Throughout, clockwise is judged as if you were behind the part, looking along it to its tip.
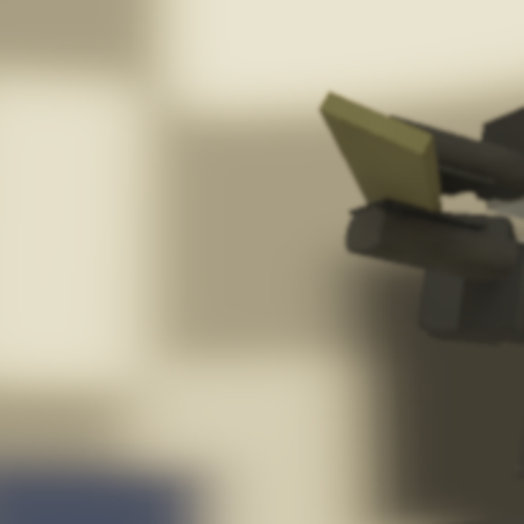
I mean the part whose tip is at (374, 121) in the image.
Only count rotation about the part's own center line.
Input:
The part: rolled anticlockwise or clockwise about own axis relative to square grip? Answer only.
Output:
anticlockwise

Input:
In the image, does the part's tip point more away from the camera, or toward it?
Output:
toward
